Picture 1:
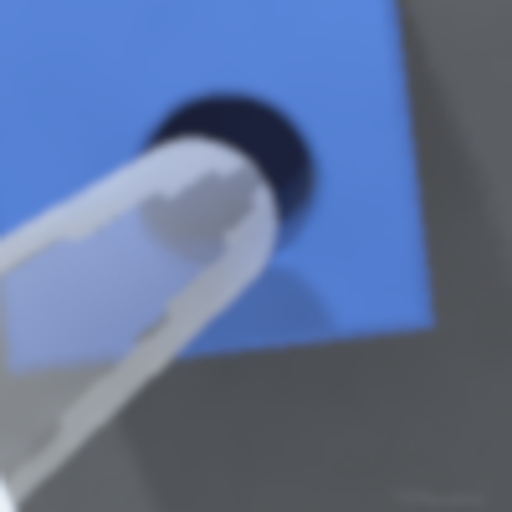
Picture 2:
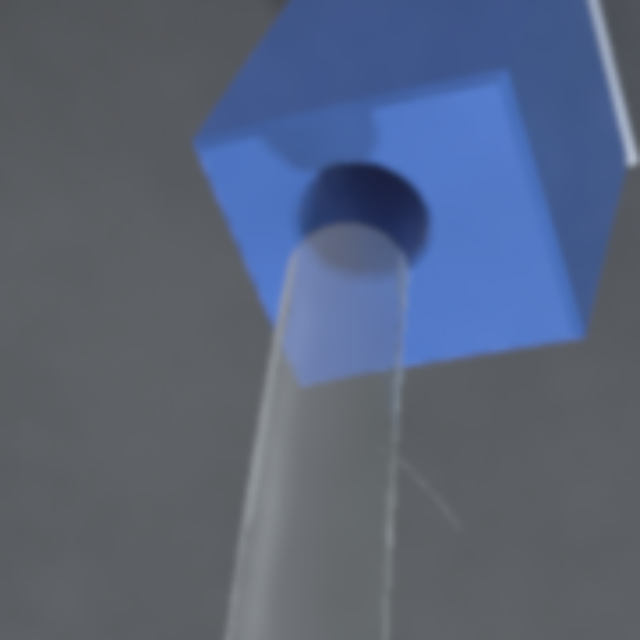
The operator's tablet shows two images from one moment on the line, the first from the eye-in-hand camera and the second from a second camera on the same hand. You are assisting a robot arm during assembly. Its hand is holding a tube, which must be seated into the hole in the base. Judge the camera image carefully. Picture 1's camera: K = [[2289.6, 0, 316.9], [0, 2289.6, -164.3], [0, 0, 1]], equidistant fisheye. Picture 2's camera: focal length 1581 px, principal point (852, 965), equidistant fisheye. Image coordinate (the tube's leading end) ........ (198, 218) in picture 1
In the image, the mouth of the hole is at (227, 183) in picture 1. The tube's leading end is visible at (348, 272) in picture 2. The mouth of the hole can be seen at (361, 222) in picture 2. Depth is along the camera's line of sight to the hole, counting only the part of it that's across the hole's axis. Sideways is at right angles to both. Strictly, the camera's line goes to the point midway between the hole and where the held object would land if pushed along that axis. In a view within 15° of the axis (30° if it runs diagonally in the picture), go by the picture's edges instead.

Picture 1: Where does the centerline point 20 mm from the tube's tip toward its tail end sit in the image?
(136, 265)
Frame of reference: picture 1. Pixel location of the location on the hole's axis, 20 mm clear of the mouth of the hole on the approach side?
(218, 217)
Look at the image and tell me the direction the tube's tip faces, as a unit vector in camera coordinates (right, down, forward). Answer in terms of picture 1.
[0.17, -0.01, 0.98]
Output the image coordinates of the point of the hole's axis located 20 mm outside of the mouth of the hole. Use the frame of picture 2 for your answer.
(316, 321)
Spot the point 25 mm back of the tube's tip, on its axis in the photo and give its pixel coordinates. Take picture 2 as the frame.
(331, 403)
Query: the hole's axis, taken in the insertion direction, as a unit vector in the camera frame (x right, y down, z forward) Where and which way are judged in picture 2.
[0.01, -0.85, 0.53]
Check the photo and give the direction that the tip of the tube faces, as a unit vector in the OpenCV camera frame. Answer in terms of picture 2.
[-0.17, -0.82, 0.55]
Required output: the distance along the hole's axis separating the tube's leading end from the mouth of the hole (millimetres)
13 mm
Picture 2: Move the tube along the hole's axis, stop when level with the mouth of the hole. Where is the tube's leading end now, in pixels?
(375, 211)
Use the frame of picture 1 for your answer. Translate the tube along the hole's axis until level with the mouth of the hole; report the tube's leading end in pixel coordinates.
(204, 197)
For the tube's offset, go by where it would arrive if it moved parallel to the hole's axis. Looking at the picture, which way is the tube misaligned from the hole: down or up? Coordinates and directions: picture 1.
Down
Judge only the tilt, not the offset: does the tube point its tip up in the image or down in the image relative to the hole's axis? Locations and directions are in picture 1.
up
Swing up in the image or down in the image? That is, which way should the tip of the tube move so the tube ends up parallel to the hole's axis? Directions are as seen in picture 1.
down
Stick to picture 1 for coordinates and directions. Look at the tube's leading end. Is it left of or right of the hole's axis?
left
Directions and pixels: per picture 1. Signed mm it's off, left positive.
2 mm
